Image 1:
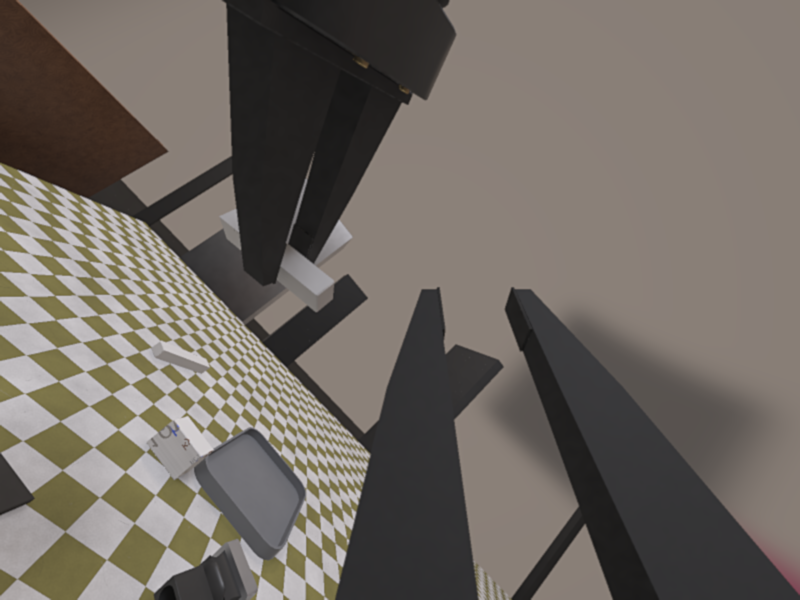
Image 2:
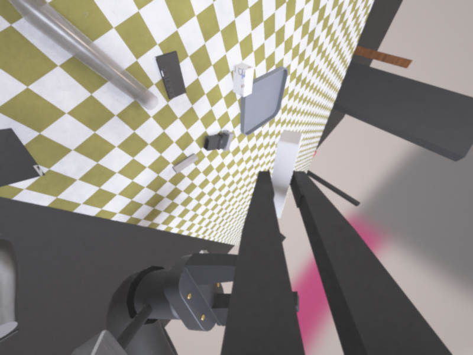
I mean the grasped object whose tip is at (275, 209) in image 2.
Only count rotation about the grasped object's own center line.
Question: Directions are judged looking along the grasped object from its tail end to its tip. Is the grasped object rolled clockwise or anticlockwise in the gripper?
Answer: Clockwise

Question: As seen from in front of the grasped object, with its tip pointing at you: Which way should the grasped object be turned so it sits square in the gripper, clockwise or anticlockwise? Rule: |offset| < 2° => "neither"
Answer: Clockwise
